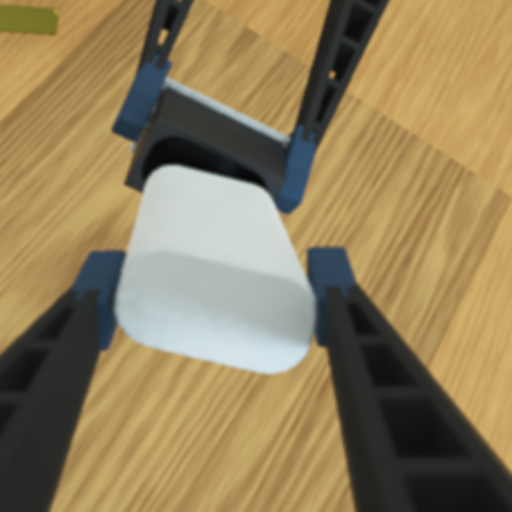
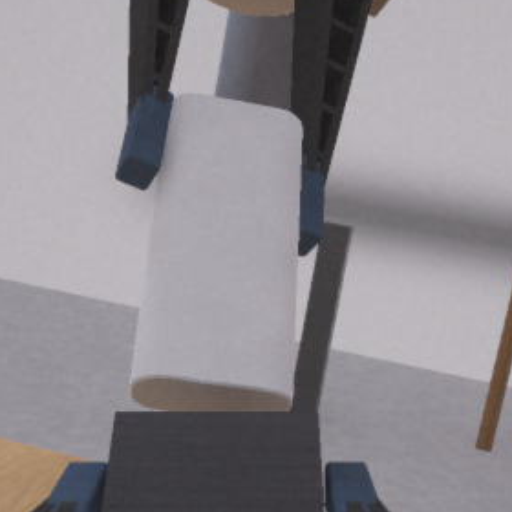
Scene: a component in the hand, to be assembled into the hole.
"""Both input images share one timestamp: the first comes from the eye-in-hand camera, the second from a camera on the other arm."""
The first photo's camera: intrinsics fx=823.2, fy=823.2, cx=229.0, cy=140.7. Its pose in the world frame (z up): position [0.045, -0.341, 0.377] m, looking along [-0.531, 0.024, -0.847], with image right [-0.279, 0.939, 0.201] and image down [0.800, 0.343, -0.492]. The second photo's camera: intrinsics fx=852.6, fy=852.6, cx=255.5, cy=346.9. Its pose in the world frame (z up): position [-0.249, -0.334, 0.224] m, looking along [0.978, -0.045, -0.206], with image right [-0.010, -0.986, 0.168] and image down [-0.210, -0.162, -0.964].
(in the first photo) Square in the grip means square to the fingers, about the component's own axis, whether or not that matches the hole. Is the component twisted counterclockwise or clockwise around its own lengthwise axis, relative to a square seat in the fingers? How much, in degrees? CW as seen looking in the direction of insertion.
16.4° clockwise
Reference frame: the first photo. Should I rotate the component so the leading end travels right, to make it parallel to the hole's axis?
Yes
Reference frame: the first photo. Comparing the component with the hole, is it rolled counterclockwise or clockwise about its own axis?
Counterclockwise
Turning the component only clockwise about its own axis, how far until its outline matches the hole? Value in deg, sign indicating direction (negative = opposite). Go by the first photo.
12.1
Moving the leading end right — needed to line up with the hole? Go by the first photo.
No
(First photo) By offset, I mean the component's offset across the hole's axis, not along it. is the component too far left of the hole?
no
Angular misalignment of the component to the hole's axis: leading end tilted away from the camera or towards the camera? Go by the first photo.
Away
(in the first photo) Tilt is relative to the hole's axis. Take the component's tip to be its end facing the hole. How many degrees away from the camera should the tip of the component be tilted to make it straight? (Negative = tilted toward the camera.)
-14.6°
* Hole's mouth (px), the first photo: (204, 182)
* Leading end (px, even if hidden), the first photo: (207, 208)
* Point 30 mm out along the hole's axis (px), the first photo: (198, 232)
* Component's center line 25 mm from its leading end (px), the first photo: (210, 231)
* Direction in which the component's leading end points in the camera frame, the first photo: [-0.05, -0.15, 0.99]
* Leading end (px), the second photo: (210, 401)
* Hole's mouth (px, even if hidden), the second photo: (218, 443)
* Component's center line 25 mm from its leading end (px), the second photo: (218, 306)
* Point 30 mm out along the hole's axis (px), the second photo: (222, 341)
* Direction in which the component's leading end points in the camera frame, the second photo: [-0.05, 0.89, -0.46]
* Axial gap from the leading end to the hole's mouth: 12.6 mm
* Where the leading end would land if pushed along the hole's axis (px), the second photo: (208, 446)
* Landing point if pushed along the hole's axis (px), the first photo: (209, 188)
